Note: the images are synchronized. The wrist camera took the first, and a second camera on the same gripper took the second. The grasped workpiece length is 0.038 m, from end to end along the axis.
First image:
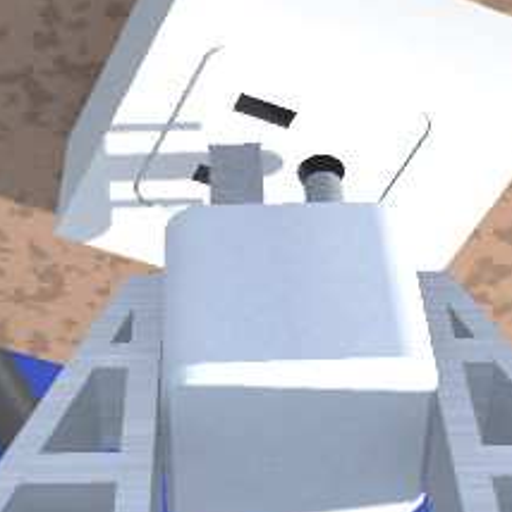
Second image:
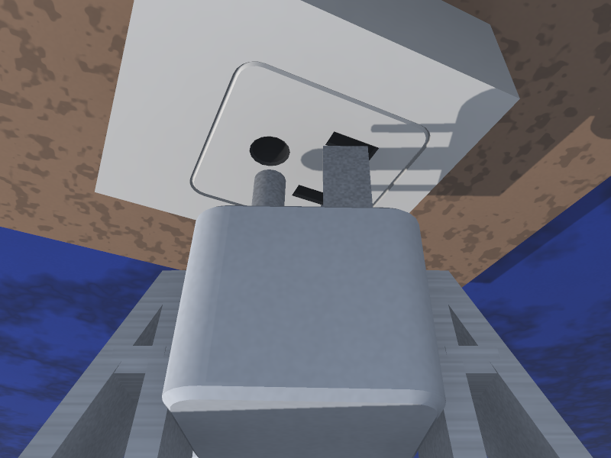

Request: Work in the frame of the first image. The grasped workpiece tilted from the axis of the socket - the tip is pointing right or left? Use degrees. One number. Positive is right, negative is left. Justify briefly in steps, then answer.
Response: Tip at [275, 183]
30 mm back along its center line: [292, 382]
If it were straight, that would be at [289, 382]
The difference has a component of 3.5 px right
At about 9.6 px/mm, that's 3.5 / 9.6 = 0.4 mm
Its rear end leans asin(0.4 / 30) = 1° that way, so its tip points left
Answer: -1

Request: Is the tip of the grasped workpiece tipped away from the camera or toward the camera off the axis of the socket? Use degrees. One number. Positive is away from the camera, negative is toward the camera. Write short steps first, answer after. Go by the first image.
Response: If it were straight, the grasped workpiece would be seen about 43° from end-on
It's seen about 43° from end-on
Its rear end leans 43 - 43 = 0°
Answer: 0

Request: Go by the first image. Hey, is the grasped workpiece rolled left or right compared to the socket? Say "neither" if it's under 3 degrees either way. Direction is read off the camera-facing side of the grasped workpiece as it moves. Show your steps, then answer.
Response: Across its tip, its midline runs from [210, 185] to [340, 182]
Matched to the socket, that would run from [215, 164] to [333, 202]
So it's rolled about 25° left
Answer: left

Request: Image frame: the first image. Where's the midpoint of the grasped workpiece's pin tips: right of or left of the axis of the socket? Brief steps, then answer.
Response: Tip at [275, 183], socket at [279, 158]
Gap along the axis ≈ 3.9 mm
Pushed straight in, it lands at [274, 162]
Its miss has a component of 5.9 px left
Scale that way ≈ 7.82 px/mm
Offset = 5.9 / 7.82 = 0.8 mm
Answer: left

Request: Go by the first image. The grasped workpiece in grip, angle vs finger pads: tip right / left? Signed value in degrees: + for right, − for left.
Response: -1
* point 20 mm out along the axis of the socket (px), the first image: [288, 277]
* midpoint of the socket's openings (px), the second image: [304, 163]
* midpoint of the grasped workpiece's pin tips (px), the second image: [308, 178]
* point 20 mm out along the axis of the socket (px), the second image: [303, 268]
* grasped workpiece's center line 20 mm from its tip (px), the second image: [306, 291]
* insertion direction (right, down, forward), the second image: [0.01, -0.79, 0.62]
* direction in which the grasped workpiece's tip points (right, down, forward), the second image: [0.02, -0.78, 0.62]
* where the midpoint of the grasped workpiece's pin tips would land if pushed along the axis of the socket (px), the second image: [308, 160]

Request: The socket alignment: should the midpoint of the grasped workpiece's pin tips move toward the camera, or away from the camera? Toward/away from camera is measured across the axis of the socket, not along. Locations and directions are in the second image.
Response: away

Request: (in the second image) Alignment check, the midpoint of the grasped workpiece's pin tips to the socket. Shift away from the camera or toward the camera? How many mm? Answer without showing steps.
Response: away, 0.6 mm
